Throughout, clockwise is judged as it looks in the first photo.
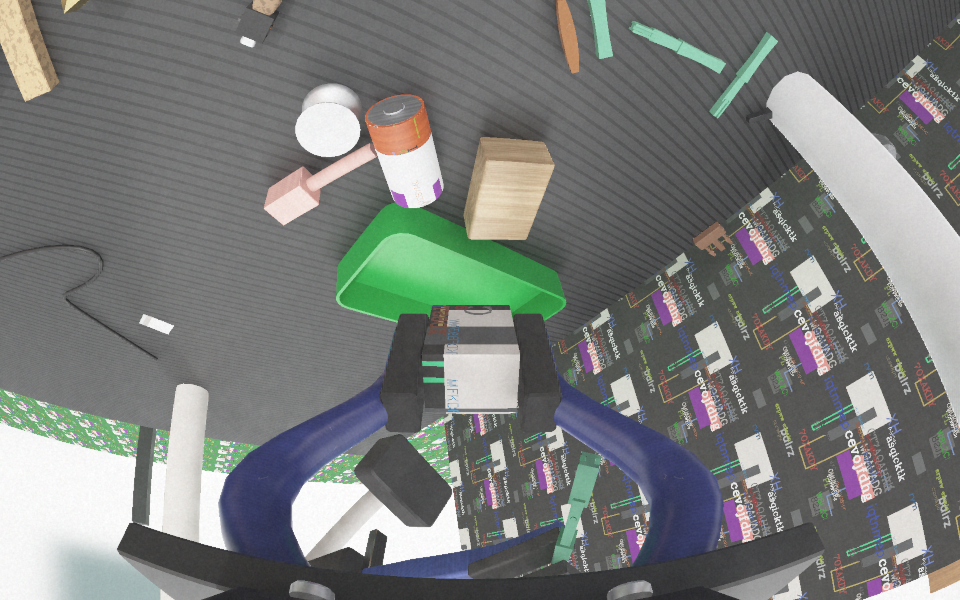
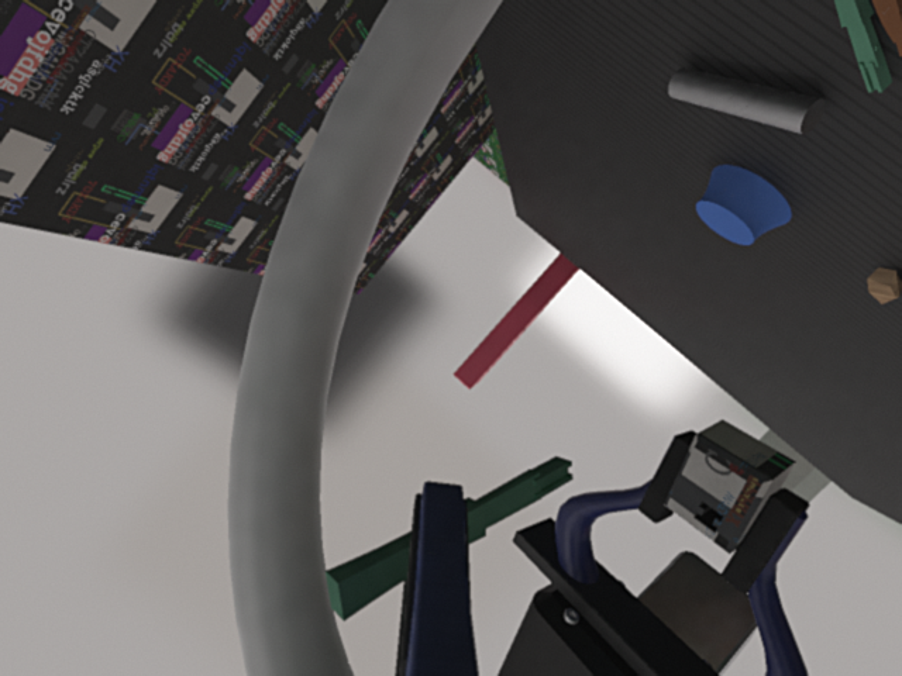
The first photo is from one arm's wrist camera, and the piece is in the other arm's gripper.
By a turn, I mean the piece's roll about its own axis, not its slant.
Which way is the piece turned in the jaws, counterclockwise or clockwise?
clockwise
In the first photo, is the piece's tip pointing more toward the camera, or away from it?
toward
